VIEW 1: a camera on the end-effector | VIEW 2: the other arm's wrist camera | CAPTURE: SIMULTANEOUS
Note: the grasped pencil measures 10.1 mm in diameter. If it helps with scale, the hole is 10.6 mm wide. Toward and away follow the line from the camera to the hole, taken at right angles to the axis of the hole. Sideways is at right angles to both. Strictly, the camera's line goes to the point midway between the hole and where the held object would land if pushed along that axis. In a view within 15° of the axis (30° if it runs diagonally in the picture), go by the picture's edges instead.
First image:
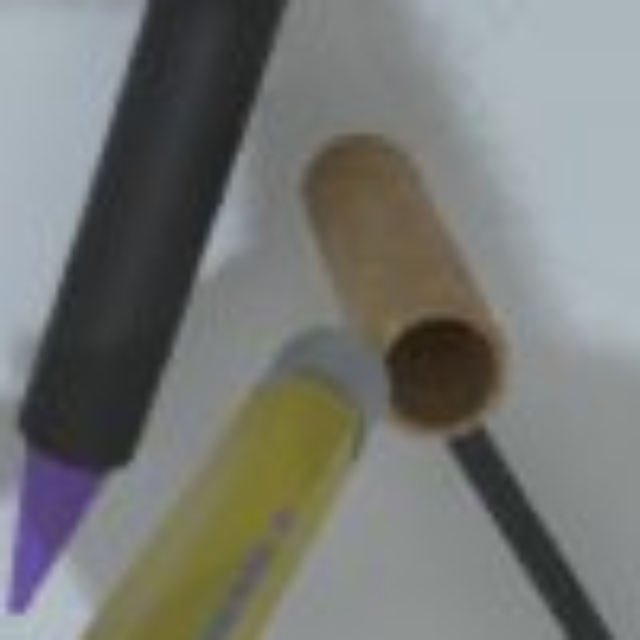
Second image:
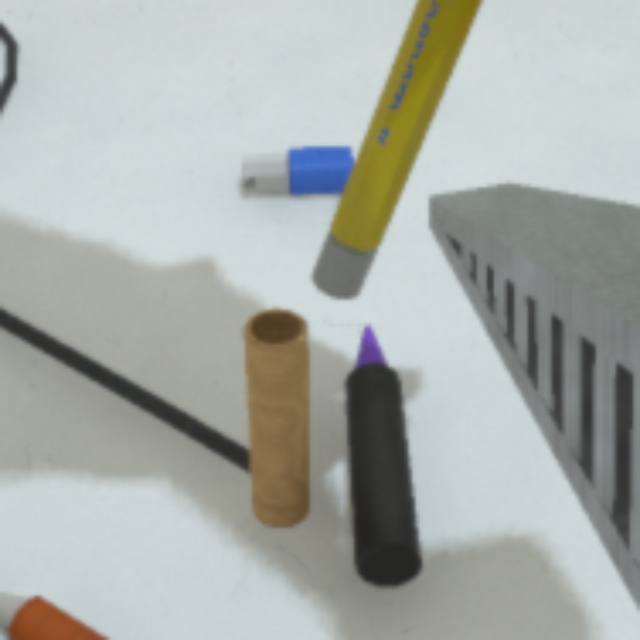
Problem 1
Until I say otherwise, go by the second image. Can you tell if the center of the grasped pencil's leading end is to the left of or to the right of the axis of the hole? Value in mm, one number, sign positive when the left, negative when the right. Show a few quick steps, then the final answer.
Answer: Leading end at (334, 287), hole at (276, 327)
Gap along the axis ≈ 9.5 mm
Pushed straight in, it lands at (333, 326)
Its miss has a component of 57.5 px to the right
Scale that way ≈ 5.03 px/mm
Offset = 57.5 / 5.03 = 11.4 mm
Answer: -11.4
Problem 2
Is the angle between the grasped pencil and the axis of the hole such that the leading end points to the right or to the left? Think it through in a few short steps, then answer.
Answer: Leading end at (334, 287)
50 mm back along its center line: (429, 50)
If it were straight, that would be at (336, 47)
The difference has a component of 95.3 px to the right
At about 5.94 px/mm, that's 95.3 / 5.94 = 16.0 mm
Its back end leans asin(16.0 / 50) = 19° that way, so its leading end points to the left
Answer: left
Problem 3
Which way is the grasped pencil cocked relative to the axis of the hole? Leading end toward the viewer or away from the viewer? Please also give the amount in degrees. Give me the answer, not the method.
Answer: 5° toward
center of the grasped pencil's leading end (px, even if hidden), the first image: (333, 379)
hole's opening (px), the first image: (440, 373)
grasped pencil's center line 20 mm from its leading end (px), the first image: (277, 470)
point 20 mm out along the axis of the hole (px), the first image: (479, 467)
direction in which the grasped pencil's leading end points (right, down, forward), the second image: [-0.28, 0.81, 0.52]
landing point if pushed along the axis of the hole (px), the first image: (319, 338)
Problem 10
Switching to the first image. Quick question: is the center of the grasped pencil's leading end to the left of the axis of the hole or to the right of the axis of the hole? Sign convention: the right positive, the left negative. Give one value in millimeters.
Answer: -8.9
